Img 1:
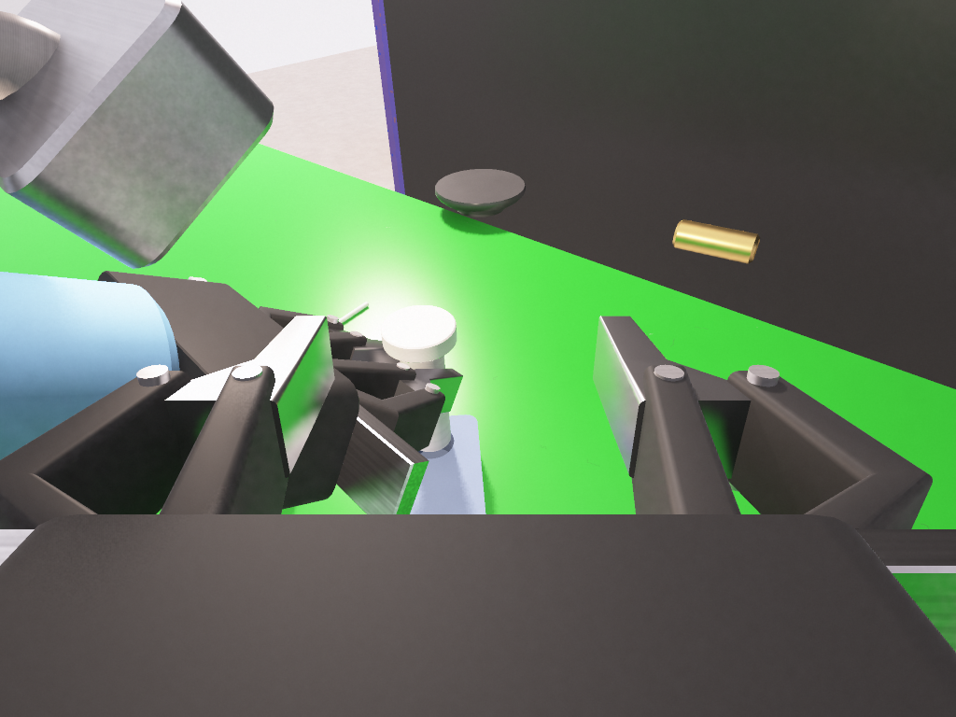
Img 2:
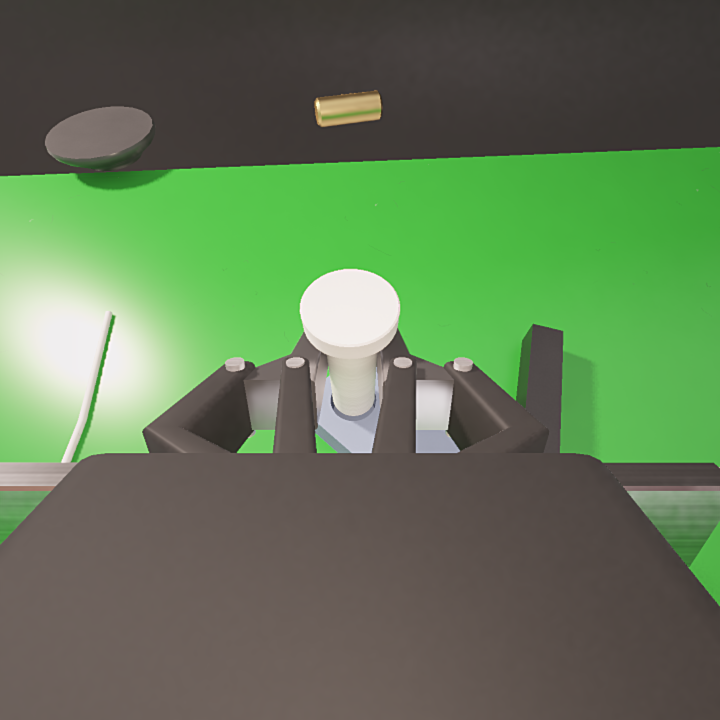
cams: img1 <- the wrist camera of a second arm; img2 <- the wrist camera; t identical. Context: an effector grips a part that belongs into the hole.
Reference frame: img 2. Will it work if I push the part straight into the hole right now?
Yes. It's lined up and straight, so push it straight in.
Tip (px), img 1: (431, 437)
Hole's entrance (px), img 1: (431, 441)
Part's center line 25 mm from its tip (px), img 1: (426, 392)
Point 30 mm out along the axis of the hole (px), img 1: (425, 389)
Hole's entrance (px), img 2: (353, 399)
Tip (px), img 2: (353, 396)
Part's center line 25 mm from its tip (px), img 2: (352, 365)
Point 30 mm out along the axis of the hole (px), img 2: (351, 362)
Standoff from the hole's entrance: 3.3 mm
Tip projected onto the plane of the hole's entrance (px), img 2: (353, 399)
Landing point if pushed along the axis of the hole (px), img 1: (431, 442)
